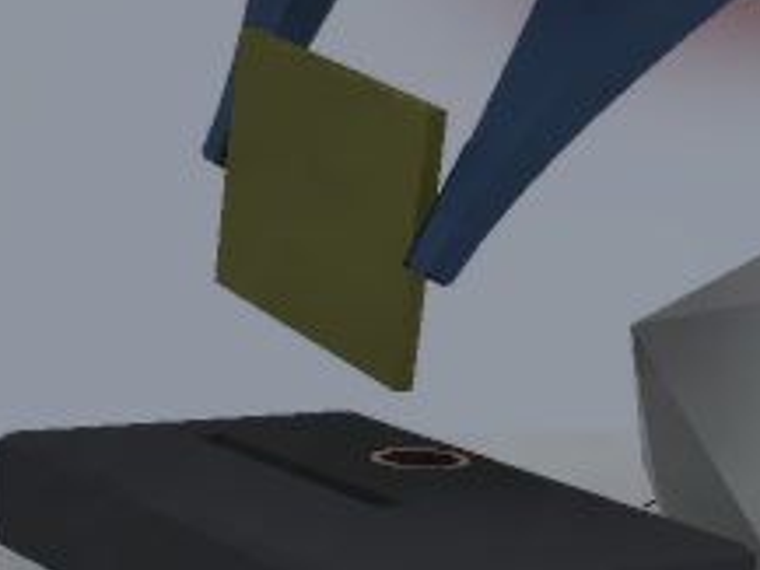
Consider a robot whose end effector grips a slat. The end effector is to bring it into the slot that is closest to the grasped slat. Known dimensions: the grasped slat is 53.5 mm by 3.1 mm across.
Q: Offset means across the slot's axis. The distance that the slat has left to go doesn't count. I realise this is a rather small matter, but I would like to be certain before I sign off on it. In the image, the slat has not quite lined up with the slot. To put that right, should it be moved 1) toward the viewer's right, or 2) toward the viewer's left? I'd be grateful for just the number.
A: 2
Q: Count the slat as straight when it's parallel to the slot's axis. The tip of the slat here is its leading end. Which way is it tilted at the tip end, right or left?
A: left
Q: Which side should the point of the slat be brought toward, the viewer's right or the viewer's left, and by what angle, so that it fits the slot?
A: The viewer's right, 3.8°
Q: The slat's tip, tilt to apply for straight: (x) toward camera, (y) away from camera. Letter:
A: x
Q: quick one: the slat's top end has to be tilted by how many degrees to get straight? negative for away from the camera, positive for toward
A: -8.2°
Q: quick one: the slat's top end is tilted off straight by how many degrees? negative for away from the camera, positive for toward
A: +8.2°
